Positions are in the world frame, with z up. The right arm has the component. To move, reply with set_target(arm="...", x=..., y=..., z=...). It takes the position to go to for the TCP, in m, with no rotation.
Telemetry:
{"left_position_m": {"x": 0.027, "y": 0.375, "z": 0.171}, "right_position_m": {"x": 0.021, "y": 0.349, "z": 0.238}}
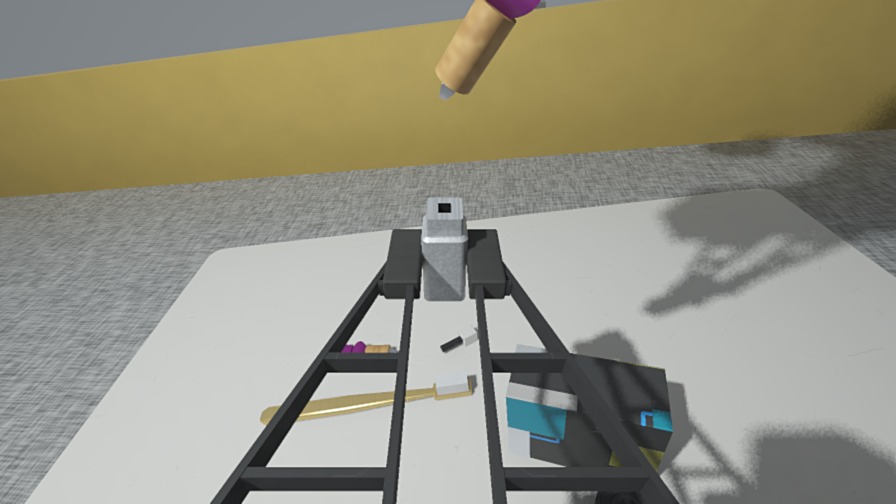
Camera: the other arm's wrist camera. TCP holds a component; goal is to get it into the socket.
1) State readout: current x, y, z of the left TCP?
{"x": 0.027, "y": 0.375, "z": 0.171}

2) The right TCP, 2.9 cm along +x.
set_target(arm="right", x=0.050, y=0.349, z=0.238)
